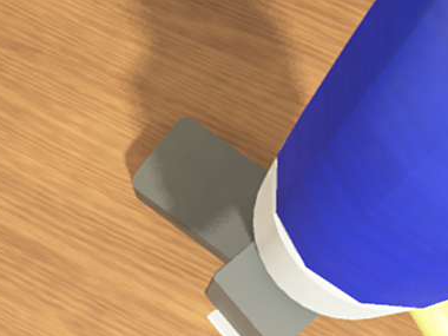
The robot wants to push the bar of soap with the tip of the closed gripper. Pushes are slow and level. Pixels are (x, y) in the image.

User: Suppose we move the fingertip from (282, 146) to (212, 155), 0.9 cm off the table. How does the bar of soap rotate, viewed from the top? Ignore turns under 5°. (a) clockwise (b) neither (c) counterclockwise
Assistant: c
